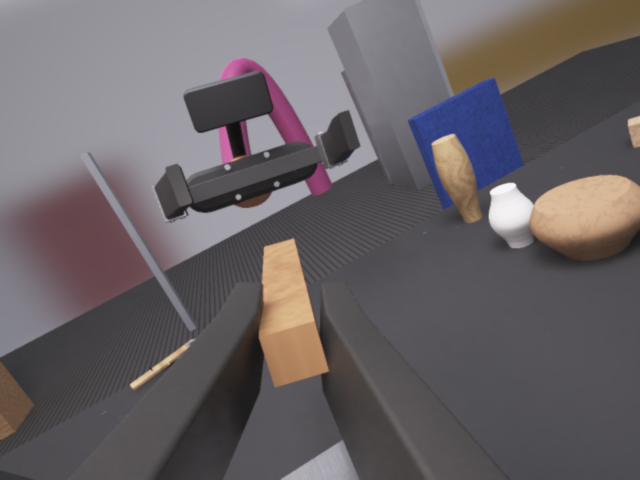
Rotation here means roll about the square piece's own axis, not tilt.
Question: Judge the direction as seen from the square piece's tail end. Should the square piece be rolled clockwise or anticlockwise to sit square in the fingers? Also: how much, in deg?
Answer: 16 degrees clockwise

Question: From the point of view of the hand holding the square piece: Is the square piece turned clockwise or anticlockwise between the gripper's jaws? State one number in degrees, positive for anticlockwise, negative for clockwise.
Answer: +16

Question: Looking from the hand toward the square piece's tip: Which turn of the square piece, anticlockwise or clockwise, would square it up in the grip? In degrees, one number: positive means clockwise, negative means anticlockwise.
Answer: +16

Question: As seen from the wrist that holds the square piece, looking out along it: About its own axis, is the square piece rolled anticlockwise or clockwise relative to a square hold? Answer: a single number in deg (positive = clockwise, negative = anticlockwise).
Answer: -16
